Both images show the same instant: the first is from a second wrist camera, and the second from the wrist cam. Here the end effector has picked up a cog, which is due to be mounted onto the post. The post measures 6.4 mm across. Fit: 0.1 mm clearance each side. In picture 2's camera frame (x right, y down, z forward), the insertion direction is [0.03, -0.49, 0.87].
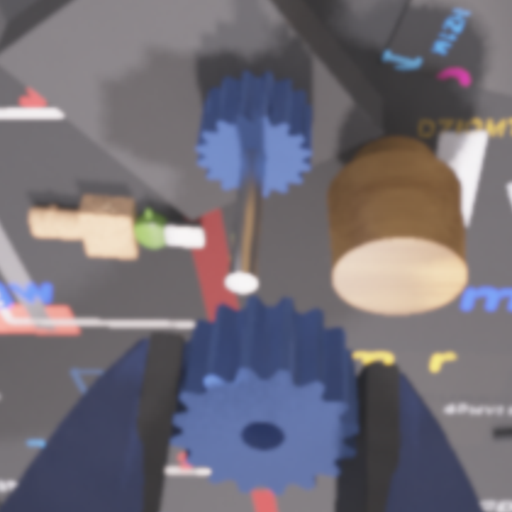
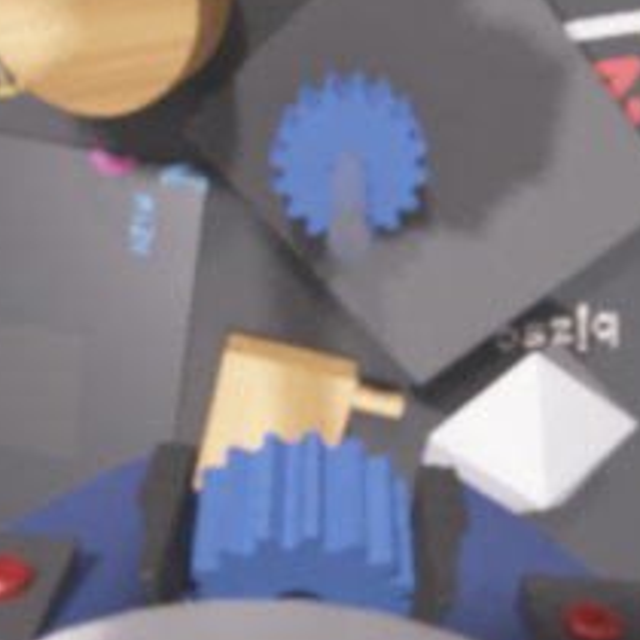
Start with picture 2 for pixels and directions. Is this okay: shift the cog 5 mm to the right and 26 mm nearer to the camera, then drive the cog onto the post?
Not yet. Swing the cog's tail end 17 degrees nearer to the camera, pivoting on its leading end. Then make that move, and push it straight on.
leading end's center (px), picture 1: [268, 360]
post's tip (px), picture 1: [241, 283]
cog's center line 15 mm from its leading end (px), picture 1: [263, 431]
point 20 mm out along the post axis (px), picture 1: [233, 364]
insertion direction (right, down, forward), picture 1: [0.07, -0.80, 0.60]
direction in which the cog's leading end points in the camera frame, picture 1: [0.07, -0.59, 0.81]
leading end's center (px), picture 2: [301, 501]
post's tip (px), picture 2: [348, 238]
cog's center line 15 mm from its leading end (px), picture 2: [298, 598]
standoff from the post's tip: 32 mm
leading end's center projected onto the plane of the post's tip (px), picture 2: [310, 386]
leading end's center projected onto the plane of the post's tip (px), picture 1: [278, 212]

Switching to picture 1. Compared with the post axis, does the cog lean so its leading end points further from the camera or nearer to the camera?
further

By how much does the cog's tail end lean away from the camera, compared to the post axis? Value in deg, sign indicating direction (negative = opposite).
-17
